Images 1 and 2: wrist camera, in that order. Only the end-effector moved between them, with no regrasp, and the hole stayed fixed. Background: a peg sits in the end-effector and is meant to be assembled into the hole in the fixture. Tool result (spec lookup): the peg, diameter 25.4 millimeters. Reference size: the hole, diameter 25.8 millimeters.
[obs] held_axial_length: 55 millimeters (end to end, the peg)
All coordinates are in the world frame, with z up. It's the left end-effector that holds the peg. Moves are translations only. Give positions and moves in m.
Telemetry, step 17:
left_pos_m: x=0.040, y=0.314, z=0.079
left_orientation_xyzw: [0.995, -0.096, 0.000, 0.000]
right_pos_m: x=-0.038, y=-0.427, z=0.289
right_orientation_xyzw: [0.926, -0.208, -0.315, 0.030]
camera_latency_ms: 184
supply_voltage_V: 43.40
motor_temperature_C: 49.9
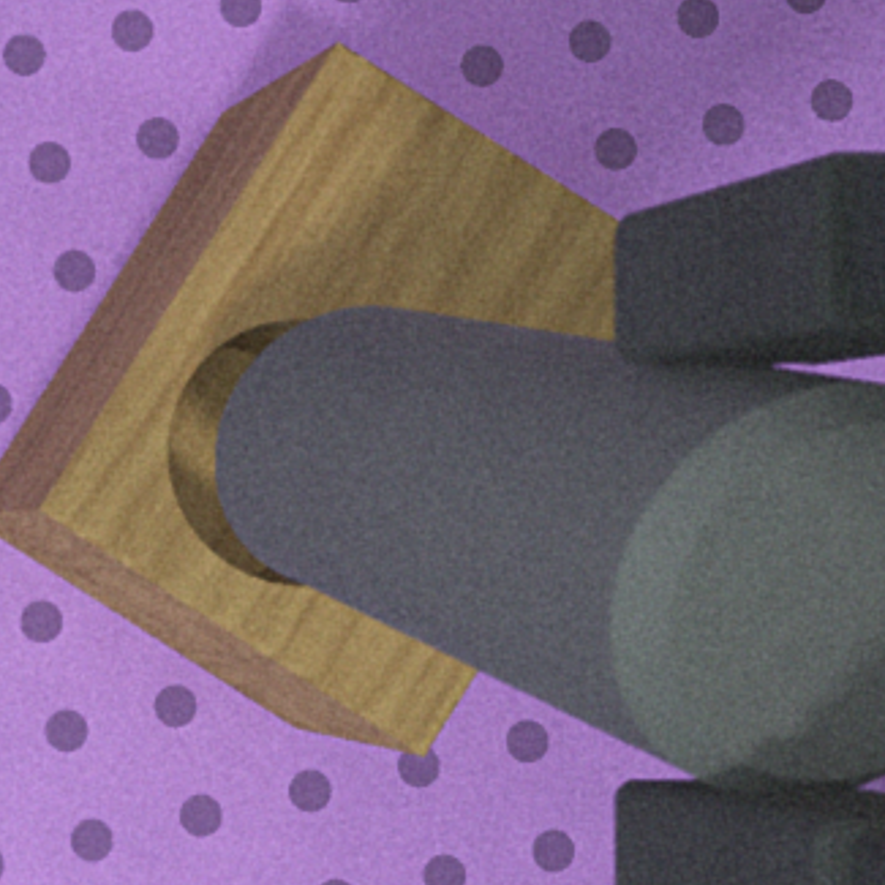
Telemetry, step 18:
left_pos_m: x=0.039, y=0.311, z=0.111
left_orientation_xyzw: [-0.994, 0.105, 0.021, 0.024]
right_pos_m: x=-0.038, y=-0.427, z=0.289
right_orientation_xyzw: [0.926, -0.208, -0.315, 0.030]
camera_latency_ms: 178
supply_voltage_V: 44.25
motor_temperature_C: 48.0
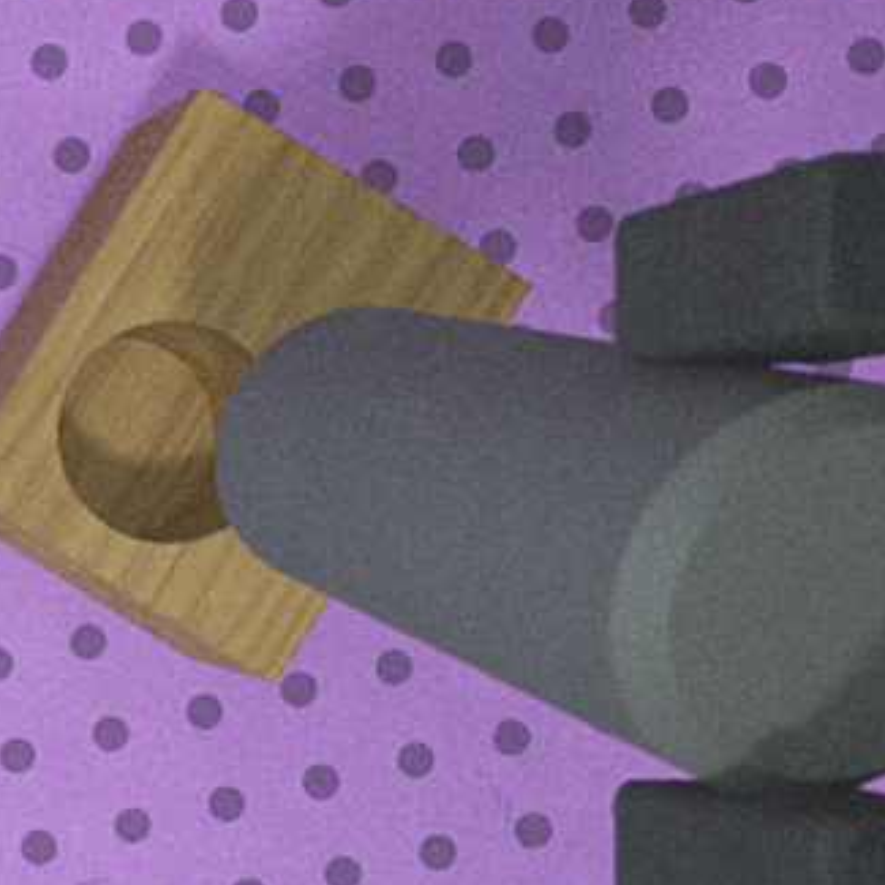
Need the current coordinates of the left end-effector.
x=0.039, y=0.311, z=0.111
